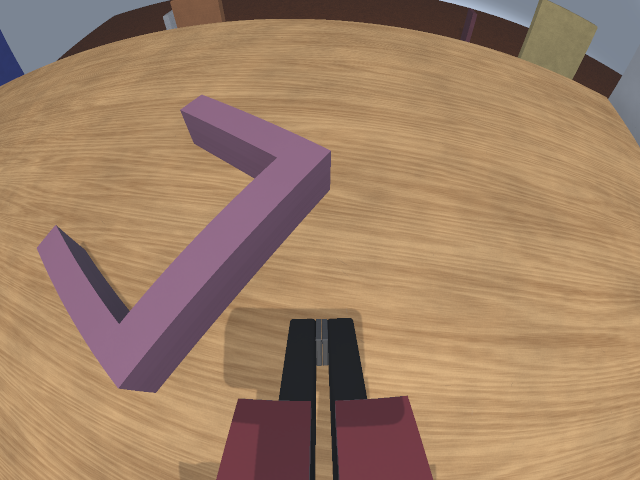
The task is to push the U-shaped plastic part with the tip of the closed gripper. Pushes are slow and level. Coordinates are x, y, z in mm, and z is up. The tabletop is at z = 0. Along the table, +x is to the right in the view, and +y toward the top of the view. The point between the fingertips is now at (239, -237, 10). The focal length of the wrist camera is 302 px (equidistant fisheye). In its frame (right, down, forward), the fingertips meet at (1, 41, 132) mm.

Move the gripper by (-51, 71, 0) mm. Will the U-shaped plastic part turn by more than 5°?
Yes
